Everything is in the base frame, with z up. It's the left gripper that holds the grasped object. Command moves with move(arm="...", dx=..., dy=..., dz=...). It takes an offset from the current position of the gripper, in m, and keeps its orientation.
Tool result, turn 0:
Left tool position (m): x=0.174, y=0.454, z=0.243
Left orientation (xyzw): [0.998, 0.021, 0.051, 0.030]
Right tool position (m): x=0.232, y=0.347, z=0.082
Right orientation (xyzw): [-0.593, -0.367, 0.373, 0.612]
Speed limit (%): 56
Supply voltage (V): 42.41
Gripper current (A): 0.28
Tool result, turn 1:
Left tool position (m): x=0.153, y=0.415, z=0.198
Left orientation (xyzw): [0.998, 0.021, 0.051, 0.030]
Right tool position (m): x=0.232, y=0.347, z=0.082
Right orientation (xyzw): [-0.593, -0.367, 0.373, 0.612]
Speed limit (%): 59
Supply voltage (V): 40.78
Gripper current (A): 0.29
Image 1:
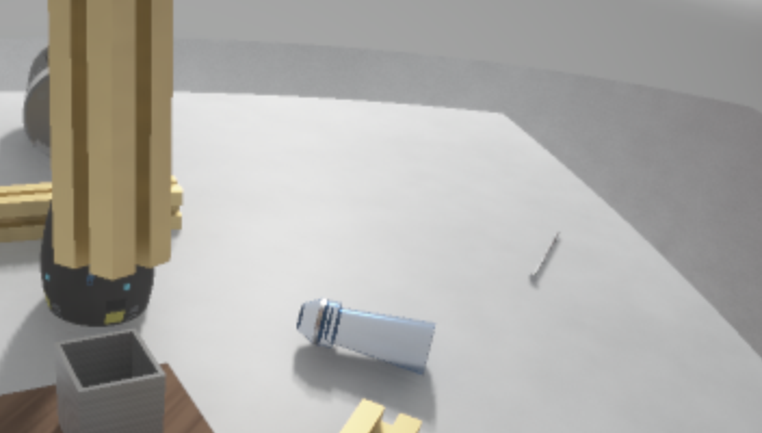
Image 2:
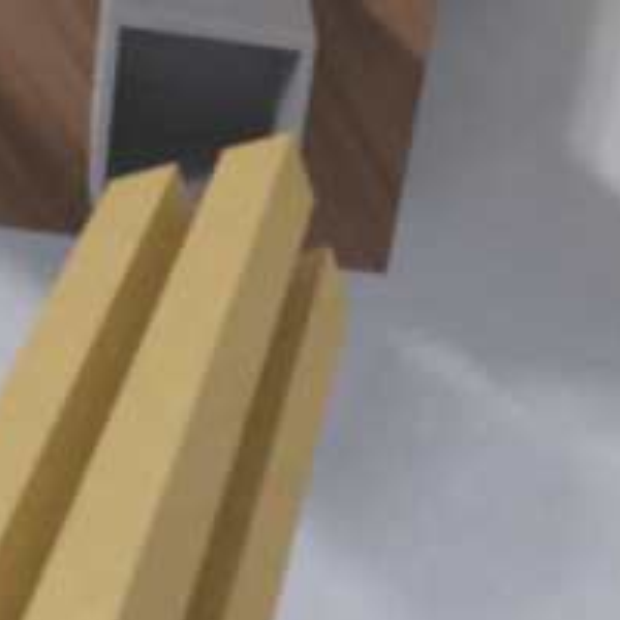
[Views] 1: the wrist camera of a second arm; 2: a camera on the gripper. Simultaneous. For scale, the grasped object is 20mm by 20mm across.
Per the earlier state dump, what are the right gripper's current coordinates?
x=0.232, y=0.347, z=0.082
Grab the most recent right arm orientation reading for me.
[-0.593, -0.367, 0.373, 0.612]
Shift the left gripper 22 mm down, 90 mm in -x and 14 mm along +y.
move(arm="left", dx=-0.090, dy=0.014, dz=-0.022)
